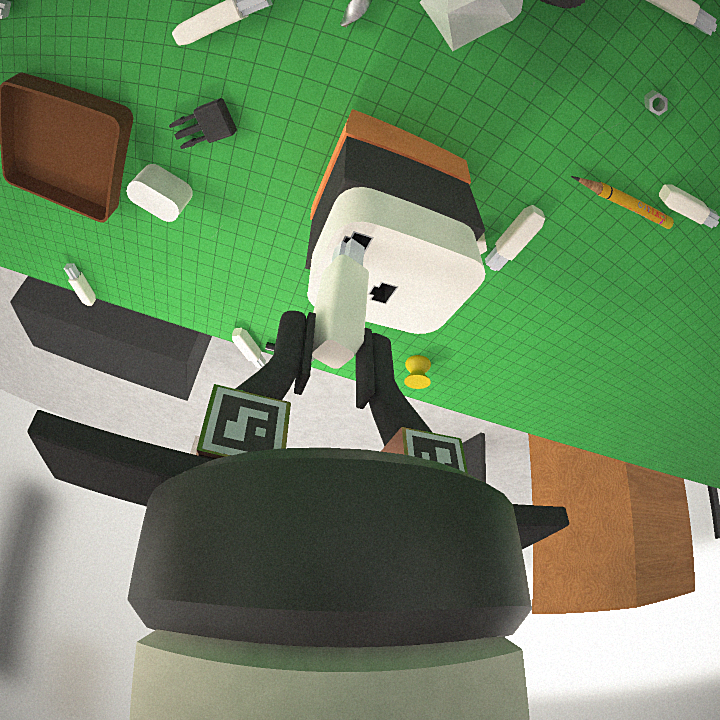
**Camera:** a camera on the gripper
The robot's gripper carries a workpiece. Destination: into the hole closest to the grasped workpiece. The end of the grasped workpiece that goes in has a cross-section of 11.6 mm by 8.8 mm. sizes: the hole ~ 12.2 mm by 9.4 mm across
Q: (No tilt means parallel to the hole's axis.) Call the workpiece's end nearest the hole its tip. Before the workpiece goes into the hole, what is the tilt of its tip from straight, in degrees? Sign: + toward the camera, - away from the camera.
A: -10°
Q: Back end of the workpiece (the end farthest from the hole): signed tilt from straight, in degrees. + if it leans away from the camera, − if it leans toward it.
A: -10°
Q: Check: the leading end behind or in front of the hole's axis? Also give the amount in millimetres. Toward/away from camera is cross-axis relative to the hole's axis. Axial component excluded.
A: behind, 2 mm
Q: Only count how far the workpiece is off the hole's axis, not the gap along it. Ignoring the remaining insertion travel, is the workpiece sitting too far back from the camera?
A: Yes.
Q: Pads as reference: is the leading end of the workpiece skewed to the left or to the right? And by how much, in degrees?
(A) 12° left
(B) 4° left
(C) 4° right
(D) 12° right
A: C
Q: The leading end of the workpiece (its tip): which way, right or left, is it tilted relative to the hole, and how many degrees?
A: Right, 4°
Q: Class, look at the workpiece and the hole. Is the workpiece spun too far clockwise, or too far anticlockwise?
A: clockwise
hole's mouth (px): [357, 246]
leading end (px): [349, 251]
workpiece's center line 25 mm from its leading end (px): [343, 289]
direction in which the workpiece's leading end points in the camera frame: [0.07, -0.76, 0.65]
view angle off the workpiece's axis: 33°
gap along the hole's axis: 1 mm
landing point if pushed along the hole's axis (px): [349, 249]
